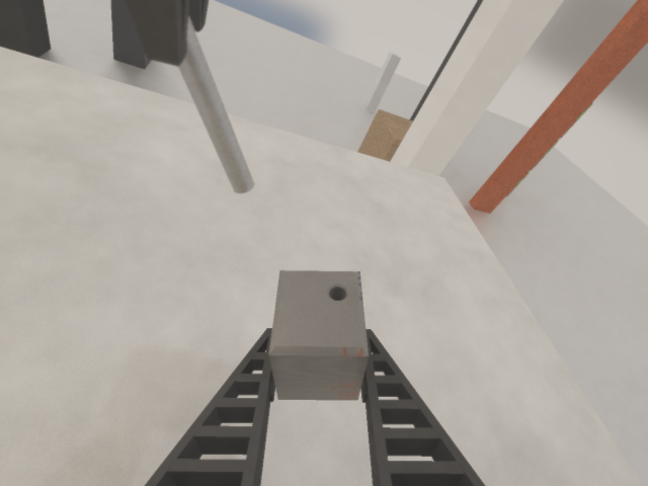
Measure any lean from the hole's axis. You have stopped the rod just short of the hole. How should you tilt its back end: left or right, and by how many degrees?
Right, 11.7°
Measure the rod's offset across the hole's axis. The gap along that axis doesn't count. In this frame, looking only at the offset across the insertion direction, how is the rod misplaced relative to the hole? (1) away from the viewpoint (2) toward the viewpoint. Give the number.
2
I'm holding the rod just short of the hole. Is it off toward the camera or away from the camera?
It's off toward the camera.
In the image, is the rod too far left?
Yes
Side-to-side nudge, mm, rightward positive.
22 mm
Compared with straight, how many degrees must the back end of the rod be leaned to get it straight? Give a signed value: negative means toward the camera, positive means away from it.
-2.6°
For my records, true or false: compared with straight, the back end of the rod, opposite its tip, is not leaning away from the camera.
False
